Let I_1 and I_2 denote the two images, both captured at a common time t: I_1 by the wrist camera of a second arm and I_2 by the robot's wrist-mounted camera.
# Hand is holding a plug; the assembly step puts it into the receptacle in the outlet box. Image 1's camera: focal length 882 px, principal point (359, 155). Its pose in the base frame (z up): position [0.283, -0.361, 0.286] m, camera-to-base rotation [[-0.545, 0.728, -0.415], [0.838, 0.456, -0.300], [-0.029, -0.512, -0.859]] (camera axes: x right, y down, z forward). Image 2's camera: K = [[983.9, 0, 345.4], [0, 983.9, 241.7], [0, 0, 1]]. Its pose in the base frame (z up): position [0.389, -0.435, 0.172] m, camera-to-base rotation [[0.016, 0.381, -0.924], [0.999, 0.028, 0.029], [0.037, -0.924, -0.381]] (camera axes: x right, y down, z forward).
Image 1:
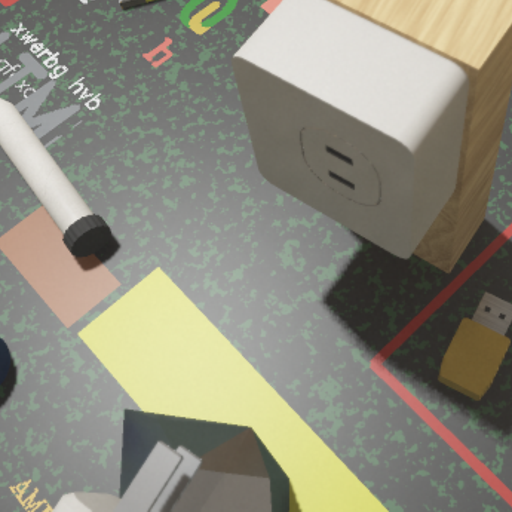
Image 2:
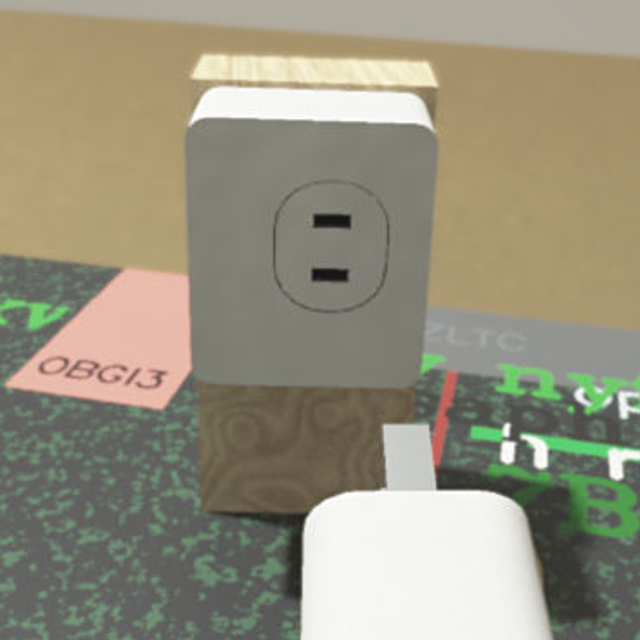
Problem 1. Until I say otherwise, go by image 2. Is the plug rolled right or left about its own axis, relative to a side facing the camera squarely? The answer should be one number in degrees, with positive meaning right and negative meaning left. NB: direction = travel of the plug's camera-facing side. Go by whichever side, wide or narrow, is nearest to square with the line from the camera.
6
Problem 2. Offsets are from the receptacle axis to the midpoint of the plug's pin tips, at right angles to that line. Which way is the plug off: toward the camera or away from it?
Away from the camera, 0.8 mm.
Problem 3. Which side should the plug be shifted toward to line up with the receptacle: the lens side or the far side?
the lens side
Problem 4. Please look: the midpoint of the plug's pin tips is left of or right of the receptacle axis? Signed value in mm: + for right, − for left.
10.2
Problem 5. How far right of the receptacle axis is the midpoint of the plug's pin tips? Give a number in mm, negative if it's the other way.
10.2
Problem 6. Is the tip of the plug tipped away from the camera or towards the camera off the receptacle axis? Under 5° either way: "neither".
Towards
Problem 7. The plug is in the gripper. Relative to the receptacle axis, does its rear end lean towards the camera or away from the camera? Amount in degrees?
11° away
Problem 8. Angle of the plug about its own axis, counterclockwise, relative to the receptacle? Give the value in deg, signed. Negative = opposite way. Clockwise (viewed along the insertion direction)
2
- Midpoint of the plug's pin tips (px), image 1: (182, 450)
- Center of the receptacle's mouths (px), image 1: (340, 168)
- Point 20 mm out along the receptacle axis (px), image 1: (295, 227)
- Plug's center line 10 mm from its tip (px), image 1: (155, 492)
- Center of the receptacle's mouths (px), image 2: (331, 248)
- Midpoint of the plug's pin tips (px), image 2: (403, 459)
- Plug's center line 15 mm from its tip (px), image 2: (411, 543)
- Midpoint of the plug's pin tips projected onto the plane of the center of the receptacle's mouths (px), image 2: (378, 249)
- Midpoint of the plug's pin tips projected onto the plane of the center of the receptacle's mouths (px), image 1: (373, 186)
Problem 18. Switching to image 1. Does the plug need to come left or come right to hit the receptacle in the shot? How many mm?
Left, 9.6 mm
